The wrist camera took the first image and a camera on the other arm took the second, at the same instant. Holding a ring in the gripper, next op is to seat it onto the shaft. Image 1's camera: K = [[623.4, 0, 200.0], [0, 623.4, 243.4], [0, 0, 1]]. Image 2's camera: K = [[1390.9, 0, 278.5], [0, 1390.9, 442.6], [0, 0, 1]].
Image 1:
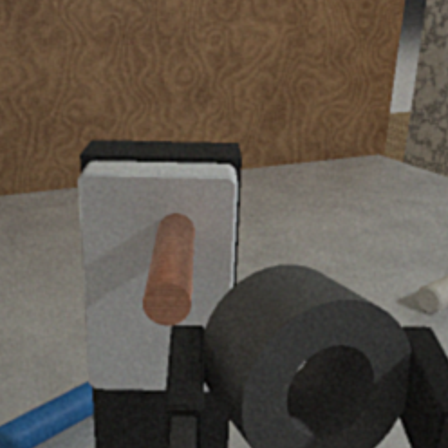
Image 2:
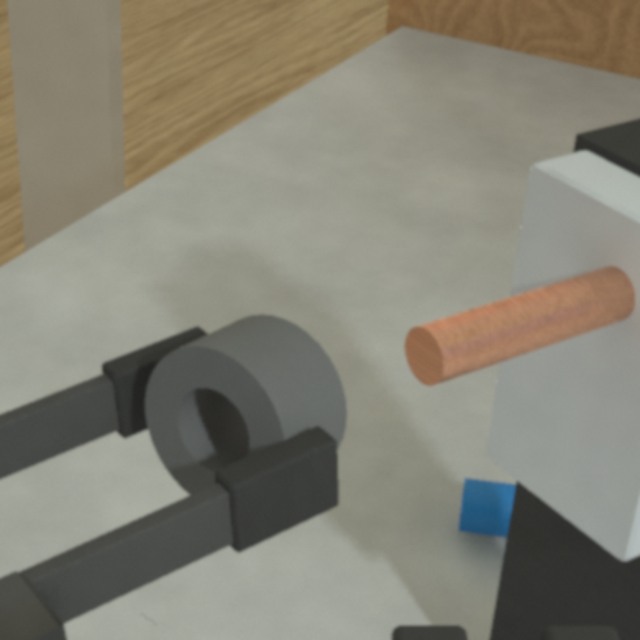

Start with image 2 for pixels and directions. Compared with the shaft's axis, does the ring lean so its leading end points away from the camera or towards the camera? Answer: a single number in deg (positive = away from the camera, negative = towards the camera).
19.8

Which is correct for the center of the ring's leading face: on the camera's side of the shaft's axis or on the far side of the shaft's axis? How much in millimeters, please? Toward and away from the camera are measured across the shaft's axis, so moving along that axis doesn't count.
28.5 mm to the camera's side

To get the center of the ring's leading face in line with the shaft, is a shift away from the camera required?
yes

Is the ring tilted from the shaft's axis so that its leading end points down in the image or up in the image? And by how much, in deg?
7.6° up

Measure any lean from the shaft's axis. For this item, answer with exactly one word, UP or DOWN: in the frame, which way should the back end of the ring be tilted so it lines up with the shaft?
UP

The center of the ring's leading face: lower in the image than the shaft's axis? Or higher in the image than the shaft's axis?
higher
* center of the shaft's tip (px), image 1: (166, 304)
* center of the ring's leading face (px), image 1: (277, 343)
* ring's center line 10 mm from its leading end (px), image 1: (306, 369)
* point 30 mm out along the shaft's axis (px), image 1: (158, 371)
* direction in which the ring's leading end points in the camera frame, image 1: [-0.34, -0.26, 0.91]
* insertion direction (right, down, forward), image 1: [0.01, -0.37, 0.93]
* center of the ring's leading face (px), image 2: (277, 394)
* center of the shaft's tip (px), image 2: (423, 356)
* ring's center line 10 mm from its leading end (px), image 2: (240, 415)
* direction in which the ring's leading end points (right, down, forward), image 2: [0.58, -0.35, 0.73]
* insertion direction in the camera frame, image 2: [0.83, -0.29, 0.47]
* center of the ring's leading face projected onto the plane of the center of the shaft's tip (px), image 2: (507, 320)
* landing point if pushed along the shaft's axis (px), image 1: (255, 235)

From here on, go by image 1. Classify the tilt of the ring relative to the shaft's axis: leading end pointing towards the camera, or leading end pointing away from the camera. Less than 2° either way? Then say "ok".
away

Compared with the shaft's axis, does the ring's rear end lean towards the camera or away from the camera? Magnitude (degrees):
5.6° towards
